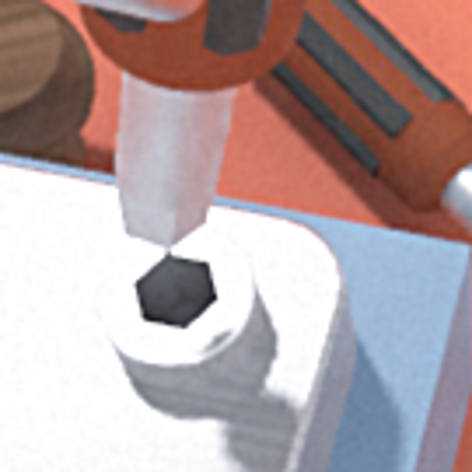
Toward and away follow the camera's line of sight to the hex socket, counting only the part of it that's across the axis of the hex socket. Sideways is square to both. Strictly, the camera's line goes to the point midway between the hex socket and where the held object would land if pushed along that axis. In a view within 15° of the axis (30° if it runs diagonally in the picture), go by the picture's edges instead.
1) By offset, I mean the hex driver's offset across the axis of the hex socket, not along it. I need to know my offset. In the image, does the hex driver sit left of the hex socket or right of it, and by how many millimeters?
Right of it, 1.4 mm
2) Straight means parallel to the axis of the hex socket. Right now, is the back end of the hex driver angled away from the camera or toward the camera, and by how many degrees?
Toward the camera, 6 degrees
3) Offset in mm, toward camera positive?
-1.0 mm
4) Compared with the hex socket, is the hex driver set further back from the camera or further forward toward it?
Further back
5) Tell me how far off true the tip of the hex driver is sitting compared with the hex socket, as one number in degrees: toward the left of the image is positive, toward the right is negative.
11°
